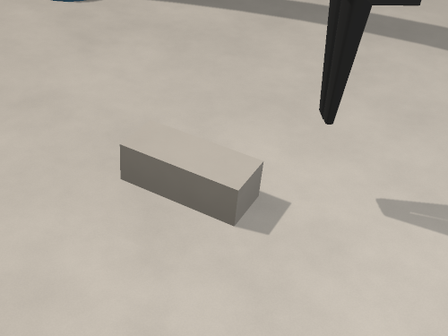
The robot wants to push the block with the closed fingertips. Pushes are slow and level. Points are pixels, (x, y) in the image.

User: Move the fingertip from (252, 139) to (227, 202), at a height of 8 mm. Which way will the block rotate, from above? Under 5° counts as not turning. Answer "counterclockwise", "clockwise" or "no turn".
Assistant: clockwise
